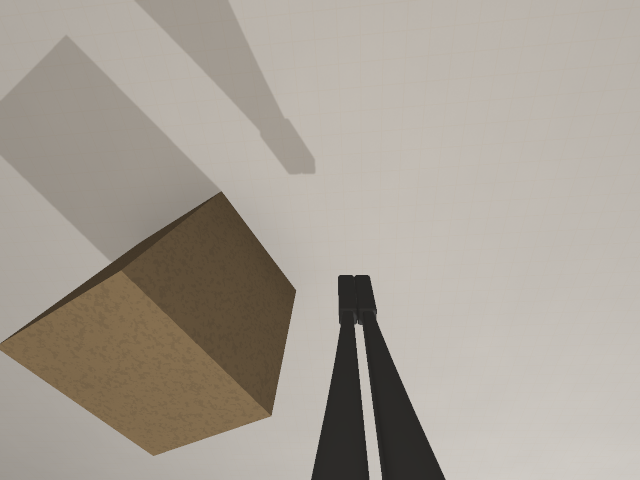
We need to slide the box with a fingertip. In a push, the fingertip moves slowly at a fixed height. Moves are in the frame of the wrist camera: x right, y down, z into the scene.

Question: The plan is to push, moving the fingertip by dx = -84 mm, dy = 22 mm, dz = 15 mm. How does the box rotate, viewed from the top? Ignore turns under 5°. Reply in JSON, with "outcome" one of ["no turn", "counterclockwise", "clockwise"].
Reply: {"outcome": "no turn"}

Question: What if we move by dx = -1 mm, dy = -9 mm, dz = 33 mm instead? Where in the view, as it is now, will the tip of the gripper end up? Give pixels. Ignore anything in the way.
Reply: [345, 259]

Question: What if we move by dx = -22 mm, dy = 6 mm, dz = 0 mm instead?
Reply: [308, 293]
